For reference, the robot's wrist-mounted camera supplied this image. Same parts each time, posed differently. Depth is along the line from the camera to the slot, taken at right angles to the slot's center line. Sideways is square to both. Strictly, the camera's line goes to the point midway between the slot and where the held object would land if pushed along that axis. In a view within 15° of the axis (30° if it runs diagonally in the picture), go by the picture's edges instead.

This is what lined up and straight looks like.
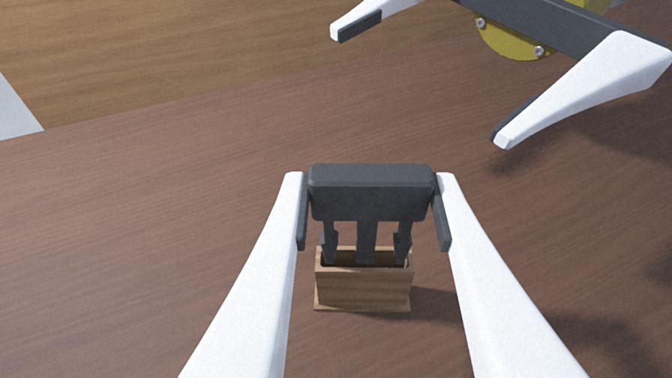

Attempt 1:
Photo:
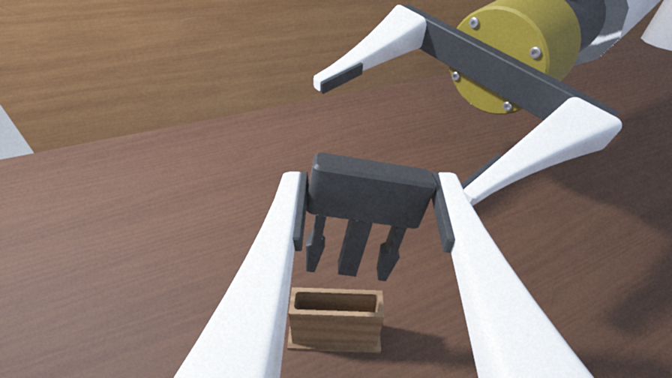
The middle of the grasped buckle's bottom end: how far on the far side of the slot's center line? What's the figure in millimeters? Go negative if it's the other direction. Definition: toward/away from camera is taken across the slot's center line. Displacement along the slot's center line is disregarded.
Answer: 1.6
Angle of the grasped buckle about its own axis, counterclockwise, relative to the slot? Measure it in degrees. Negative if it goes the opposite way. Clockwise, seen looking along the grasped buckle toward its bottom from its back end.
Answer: 0
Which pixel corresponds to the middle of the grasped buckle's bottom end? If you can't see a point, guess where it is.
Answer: (346, 269)
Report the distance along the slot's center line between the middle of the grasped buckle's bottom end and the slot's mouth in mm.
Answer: 21.3 mm

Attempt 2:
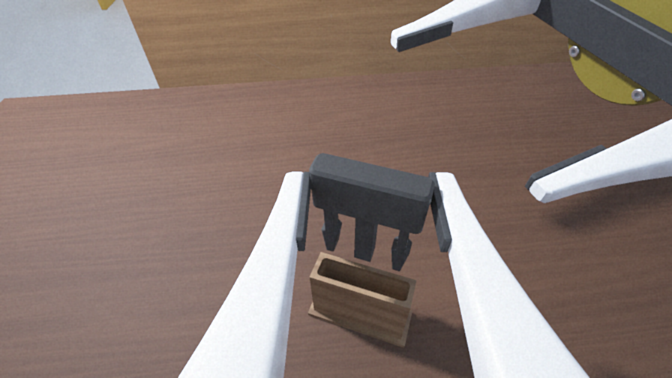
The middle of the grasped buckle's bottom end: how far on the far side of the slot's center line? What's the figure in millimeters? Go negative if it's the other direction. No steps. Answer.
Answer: 10.9
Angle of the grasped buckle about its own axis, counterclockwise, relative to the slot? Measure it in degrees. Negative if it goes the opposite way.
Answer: 0
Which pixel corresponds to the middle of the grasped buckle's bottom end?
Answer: (364, 253)
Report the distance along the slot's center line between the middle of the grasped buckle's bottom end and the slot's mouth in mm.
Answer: 0.4 mm

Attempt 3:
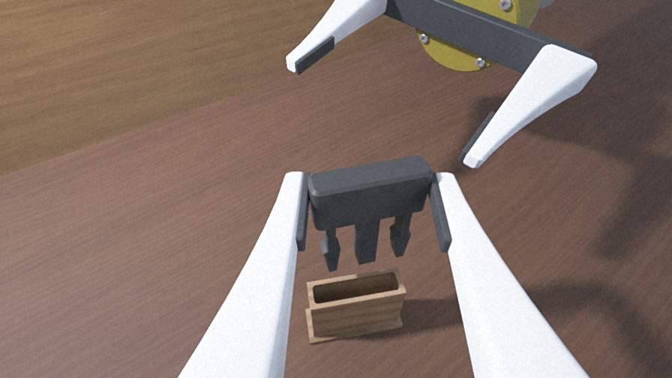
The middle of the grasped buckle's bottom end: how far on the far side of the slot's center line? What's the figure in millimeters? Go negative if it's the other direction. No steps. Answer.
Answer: 7.4
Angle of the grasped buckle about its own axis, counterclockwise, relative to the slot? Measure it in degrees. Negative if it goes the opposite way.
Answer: 3
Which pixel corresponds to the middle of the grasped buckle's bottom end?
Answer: (364, 256)
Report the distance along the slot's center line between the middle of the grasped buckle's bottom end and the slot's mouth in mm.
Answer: 11.5 mm

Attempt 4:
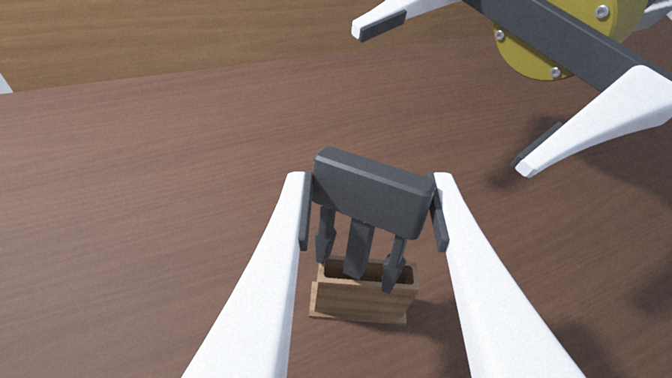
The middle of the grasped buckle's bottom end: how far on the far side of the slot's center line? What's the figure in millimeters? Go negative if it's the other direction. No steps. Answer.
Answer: -3.8
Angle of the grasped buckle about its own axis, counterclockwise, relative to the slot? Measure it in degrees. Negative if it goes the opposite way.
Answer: -26
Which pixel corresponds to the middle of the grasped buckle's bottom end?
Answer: (354, 271)
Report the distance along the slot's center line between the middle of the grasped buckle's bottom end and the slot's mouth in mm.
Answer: 3.3 mm

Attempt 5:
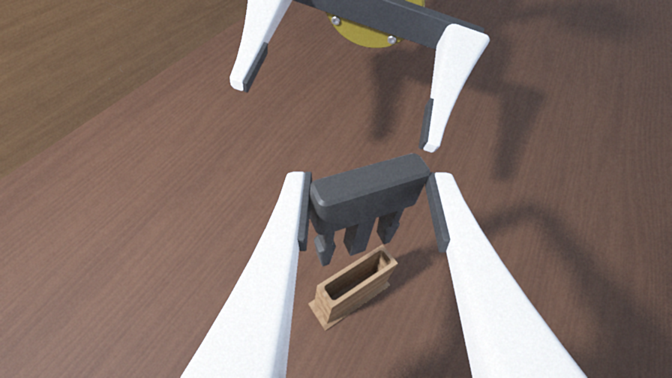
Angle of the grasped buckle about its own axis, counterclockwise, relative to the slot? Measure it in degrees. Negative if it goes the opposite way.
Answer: -12
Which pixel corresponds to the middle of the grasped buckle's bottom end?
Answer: (354, 246)
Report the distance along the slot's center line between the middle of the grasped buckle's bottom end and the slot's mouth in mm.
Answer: 26.9 mm
